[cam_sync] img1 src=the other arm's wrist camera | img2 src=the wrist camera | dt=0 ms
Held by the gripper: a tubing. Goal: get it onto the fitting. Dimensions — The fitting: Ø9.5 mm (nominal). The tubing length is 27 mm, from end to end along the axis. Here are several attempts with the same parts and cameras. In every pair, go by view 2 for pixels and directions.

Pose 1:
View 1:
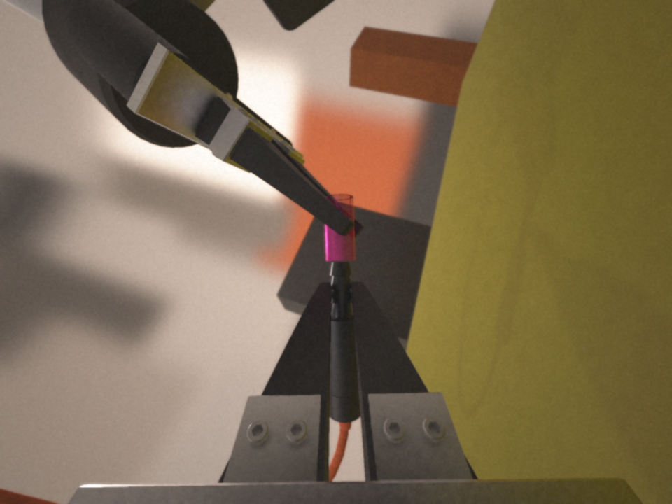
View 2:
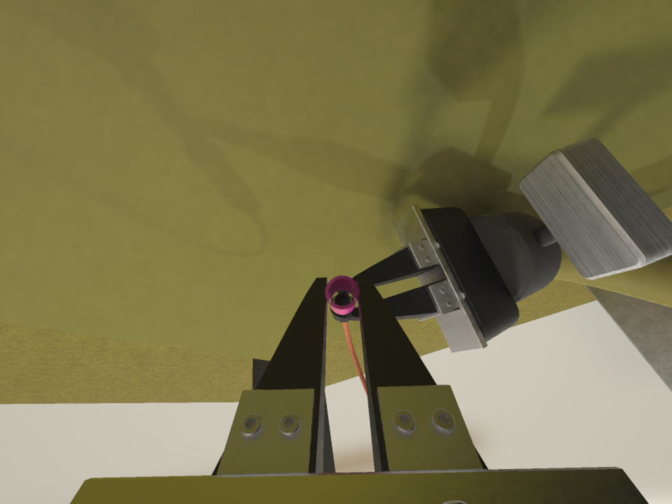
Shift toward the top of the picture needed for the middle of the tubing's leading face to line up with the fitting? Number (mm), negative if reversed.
0.0
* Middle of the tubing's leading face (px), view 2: [342, 300]
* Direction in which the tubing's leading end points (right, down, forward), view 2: [0.03, 0.29, 0.96]

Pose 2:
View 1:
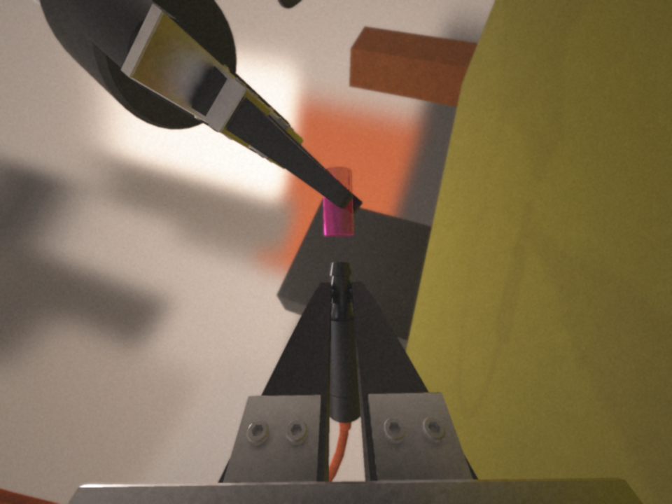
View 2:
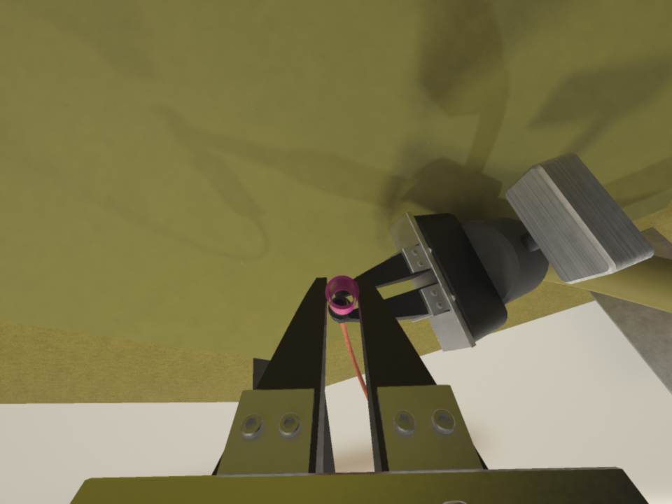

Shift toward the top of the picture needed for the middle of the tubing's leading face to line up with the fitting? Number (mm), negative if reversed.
-0.1
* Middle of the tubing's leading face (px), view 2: [342, 300]
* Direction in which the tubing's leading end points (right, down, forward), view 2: [0.03, 0.29, 0.96]

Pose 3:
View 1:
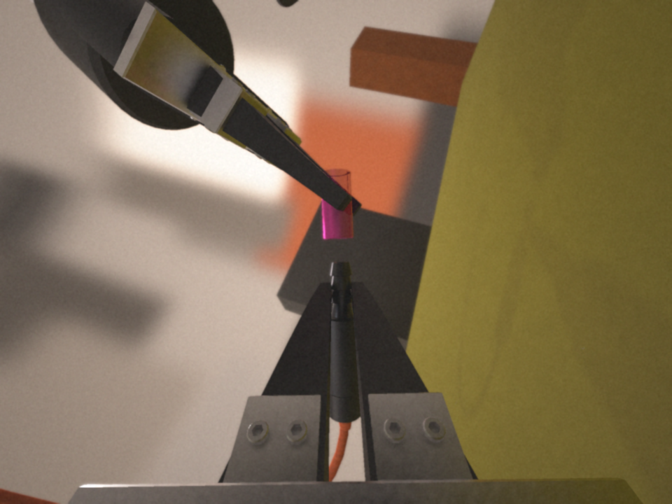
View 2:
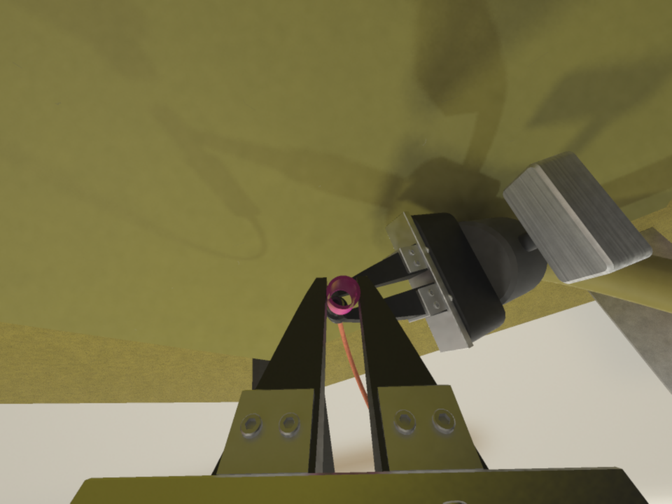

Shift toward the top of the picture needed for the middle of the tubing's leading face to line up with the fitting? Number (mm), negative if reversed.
-0.3
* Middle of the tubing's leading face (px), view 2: [340, 300]
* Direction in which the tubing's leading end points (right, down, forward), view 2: [-0.02, 0.30, 0.96]

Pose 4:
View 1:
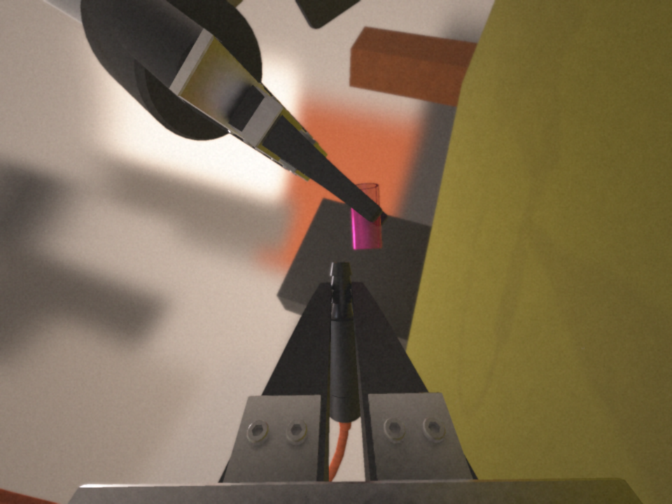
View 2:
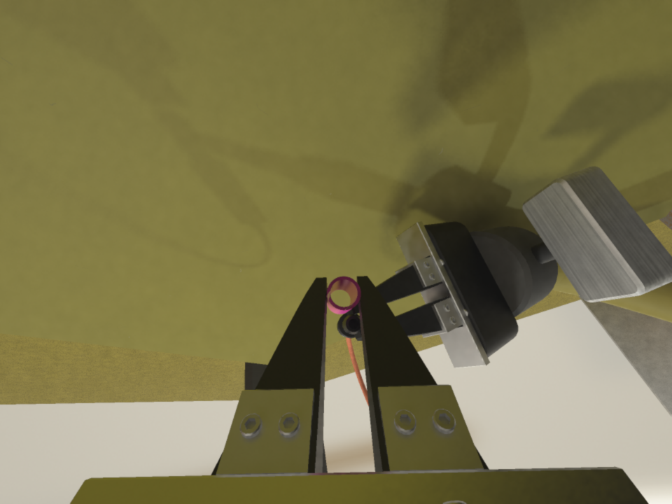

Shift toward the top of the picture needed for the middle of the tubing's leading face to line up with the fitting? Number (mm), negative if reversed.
-10.3
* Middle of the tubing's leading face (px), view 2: [339, 300]
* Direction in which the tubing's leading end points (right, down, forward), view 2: [-0.04, 0.28, 0.96]

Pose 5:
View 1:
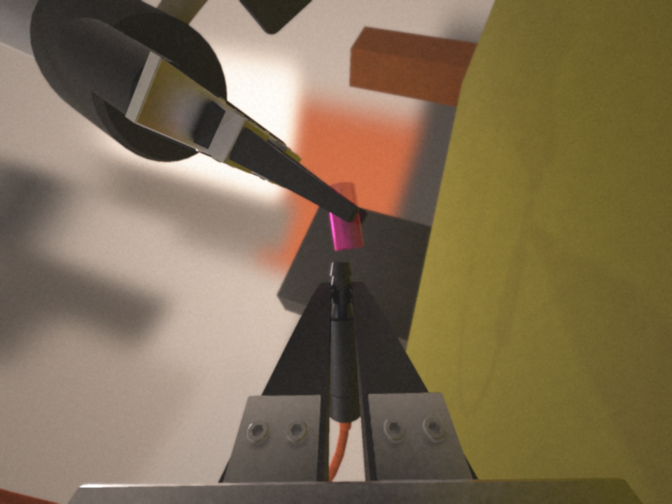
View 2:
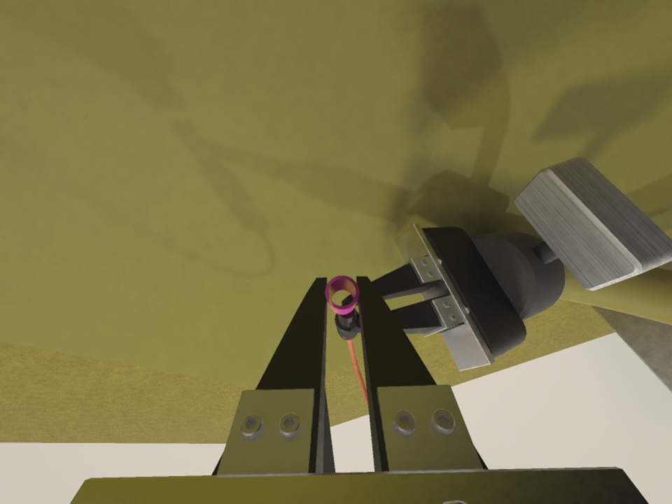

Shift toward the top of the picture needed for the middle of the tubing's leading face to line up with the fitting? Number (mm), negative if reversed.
-3.5
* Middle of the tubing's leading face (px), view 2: [342, 300]
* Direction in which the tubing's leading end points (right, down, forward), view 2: [0.03, 0.29, 0.96]

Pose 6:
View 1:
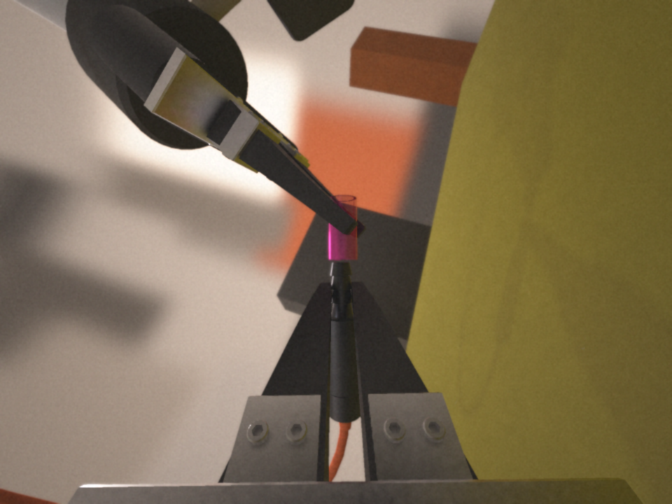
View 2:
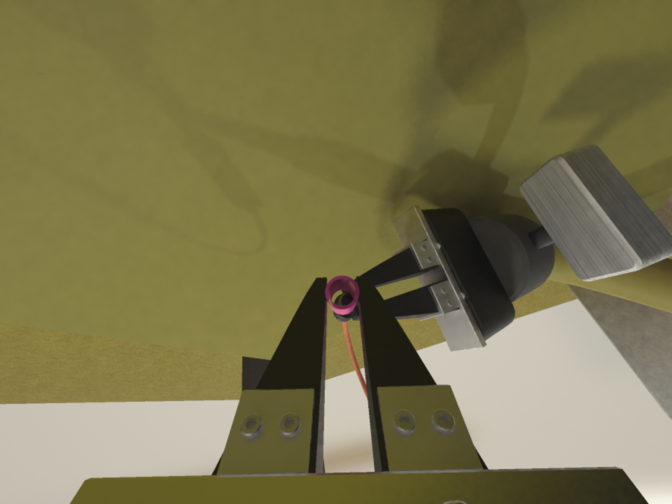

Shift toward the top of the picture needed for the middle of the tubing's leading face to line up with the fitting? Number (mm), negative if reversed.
-0.1
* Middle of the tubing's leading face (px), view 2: [342, 300]
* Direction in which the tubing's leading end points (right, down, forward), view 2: [0.03, 0.29, 0.96]
